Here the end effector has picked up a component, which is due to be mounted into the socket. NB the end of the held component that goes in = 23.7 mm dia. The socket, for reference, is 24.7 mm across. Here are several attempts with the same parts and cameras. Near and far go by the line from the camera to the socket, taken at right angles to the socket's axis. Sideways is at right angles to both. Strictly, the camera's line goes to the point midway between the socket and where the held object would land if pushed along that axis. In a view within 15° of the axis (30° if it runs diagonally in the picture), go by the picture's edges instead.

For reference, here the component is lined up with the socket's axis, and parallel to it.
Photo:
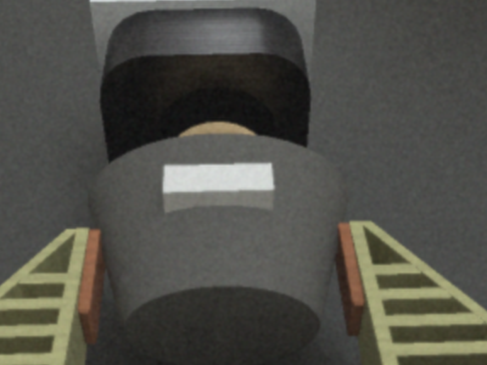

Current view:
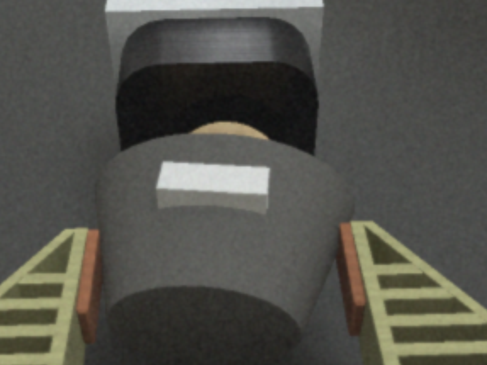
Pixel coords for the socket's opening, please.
(227, 144)

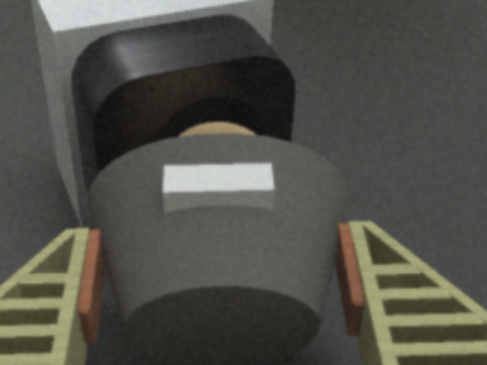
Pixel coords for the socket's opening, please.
(208, 151)

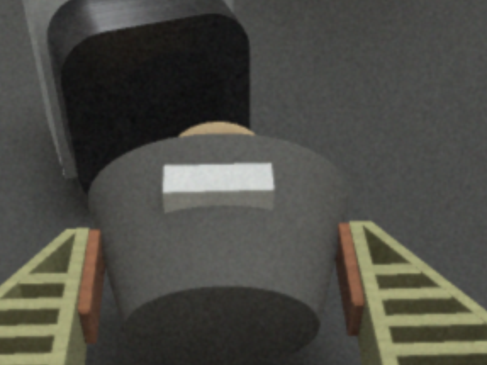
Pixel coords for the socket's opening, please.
(170, 103)
